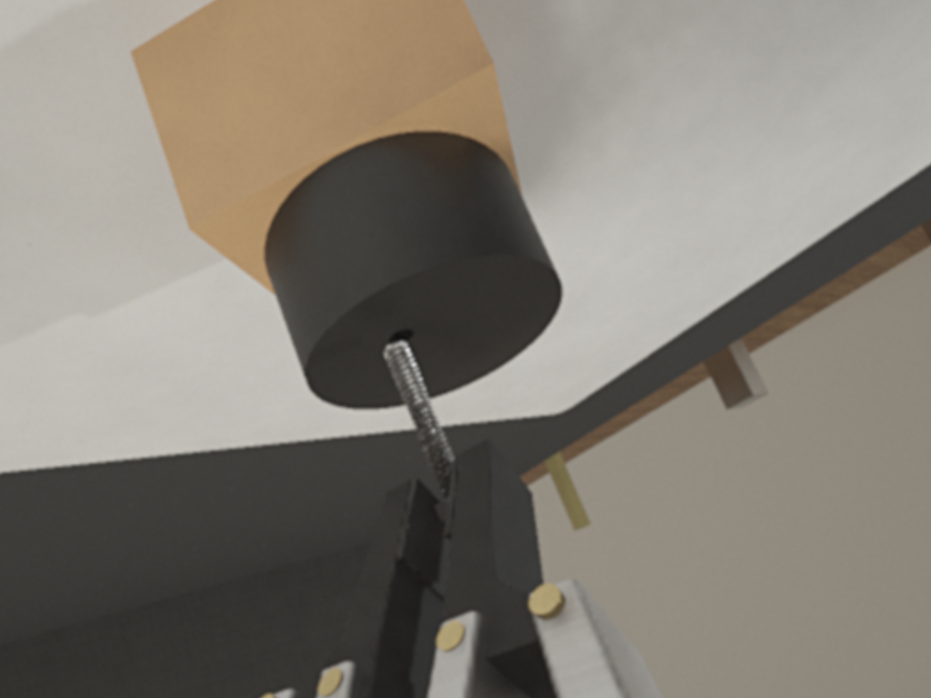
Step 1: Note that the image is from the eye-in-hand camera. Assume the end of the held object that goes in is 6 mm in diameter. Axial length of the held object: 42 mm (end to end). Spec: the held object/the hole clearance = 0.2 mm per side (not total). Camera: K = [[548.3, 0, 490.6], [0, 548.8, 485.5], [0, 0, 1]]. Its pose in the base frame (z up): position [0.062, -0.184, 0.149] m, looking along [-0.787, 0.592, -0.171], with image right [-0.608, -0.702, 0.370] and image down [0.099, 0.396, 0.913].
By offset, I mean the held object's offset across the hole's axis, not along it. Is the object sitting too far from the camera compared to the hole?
No

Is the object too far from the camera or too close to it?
Too close to the camera, by 6.2 mm.

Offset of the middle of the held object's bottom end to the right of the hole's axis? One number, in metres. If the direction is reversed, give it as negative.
-0.0024

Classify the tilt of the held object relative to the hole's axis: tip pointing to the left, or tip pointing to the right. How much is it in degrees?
1.1 degrees left

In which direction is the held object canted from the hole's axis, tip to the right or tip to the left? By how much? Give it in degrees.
1.1 degrees left

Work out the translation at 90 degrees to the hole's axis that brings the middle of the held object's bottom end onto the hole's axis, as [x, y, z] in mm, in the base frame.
[-6.3, 2.2, 0.0]

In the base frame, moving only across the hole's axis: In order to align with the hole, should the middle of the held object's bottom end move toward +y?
Yes

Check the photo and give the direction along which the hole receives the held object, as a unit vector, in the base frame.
[0.00, 0.00, -1.00]

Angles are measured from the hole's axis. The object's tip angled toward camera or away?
toward

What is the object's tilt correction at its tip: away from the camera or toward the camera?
The tip needs 2.8° away from the camera.

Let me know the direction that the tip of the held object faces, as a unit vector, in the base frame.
[0.05, -0.02, -1.00]

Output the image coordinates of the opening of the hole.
[401, 336]

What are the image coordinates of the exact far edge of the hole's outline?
[403, 342]

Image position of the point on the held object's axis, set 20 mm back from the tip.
[427, 425]

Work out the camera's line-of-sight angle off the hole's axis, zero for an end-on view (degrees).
62.8

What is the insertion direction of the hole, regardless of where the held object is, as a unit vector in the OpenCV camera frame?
[-0.37, -0.91, 0.17]

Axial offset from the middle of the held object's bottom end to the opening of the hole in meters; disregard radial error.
0.0052 m

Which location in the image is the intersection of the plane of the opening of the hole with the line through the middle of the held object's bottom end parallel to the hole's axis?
[387, 328]
